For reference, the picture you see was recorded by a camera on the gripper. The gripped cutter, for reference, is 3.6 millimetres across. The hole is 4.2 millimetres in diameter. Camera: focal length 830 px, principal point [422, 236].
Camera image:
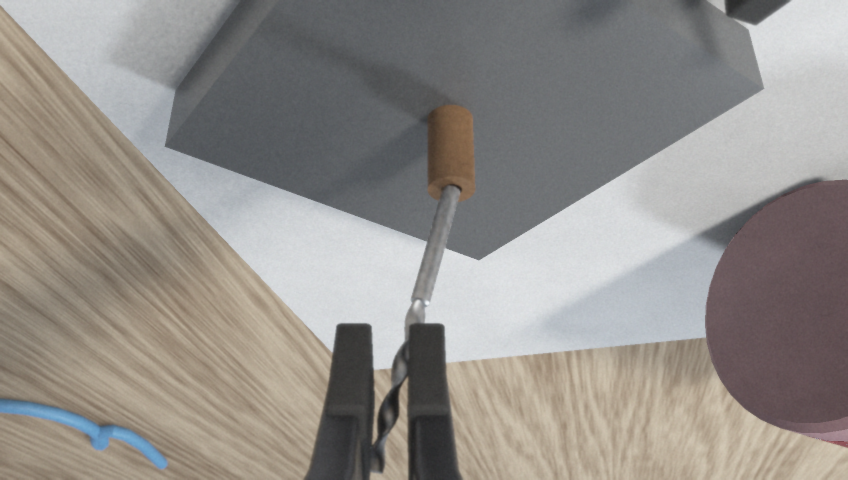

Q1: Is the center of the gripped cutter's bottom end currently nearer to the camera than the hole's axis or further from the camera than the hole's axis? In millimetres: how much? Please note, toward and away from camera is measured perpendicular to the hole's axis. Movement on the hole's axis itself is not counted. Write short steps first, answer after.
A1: Leading end at [451, 189], hole at [451, 189]
Gap along the axis ≈ 0.5 mm
Pushed straight in, it lands at [451, 187]
Its miss has a component of 2.7 px nearer to the camera
Scale that way ≈ 2.83 px/mm
Offset = 2.7 / 2.83 = 1.0 mm
=> Nearer, 1.0 mm
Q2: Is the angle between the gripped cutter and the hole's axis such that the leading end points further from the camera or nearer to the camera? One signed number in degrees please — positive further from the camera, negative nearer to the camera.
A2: 0
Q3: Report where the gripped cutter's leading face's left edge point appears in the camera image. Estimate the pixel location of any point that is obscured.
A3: [442, 187]
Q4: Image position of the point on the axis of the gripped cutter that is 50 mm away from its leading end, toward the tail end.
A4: [382, 437]
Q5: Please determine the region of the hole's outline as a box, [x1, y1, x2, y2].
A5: [440, 183, 462, 195]
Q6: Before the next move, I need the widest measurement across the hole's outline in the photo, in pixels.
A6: 22 px
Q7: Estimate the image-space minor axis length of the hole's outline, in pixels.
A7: 12 px
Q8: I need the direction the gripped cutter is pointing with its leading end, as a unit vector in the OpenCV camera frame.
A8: [0.25, -0.84, 0.48]
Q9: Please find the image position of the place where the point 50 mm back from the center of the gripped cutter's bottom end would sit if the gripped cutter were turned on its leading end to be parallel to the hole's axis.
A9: [456, 445]
